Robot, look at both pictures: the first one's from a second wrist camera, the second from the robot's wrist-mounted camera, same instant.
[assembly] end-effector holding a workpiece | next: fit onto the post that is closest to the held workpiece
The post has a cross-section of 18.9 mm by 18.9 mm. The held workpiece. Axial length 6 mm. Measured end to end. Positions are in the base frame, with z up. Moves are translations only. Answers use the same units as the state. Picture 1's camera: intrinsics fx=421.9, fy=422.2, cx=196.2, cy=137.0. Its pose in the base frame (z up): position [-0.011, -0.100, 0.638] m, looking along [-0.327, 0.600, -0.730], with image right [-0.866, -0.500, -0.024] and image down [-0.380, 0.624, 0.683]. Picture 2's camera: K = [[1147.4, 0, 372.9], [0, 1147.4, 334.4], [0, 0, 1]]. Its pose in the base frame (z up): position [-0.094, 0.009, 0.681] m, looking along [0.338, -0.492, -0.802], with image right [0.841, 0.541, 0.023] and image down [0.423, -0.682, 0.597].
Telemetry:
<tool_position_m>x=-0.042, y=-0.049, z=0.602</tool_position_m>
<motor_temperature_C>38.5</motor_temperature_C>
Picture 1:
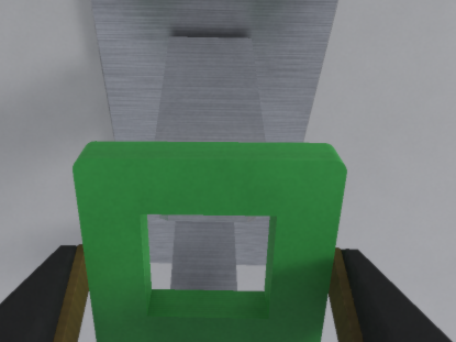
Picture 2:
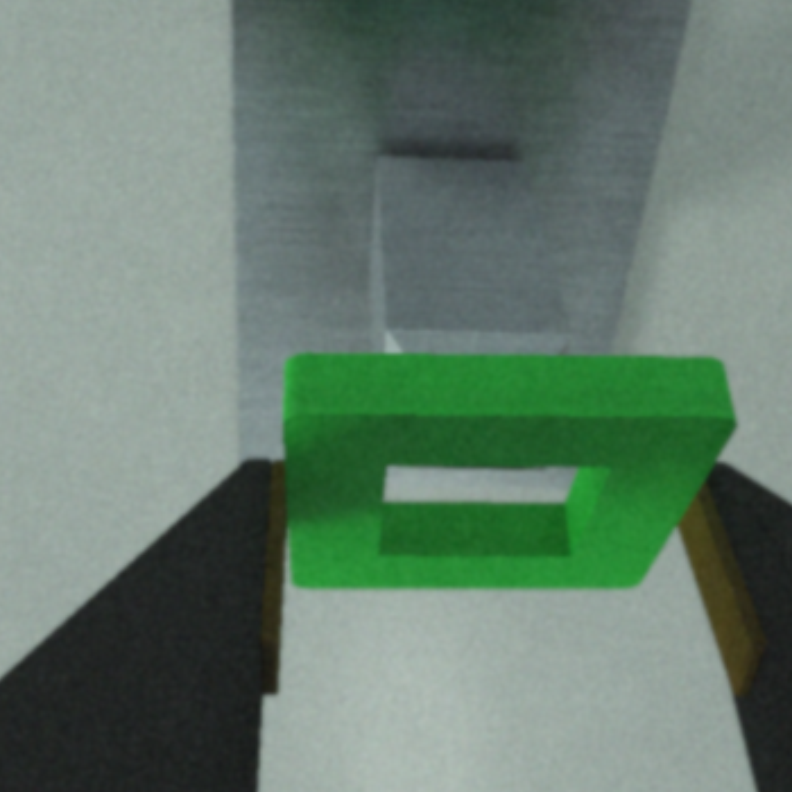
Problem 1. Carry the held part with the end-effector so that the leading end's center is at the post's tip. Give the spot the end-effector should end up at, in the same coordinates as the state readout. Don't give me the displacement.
x=-0.041, y=-0.051, z=0.594
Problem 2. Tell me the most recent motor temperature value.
38.5 C
